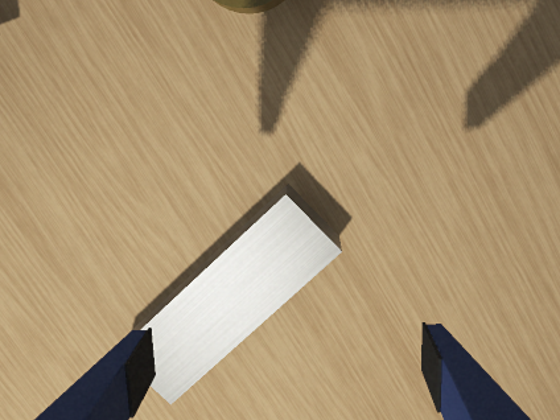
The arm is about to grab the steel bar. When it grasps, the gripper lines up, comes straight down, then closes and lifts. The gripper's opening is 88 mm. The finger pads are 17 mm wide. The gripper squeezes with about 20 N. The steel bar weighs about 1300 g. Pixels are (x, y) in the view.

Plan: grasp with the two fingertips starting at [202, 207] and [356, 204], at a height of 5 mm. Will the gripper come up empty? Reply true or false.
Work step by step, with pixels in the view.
Way in: clear.
The fingers overlap it by 23 mm from their tips.
They meet a corner or a slope.
That's too steep for friction to hold.
Answer: true
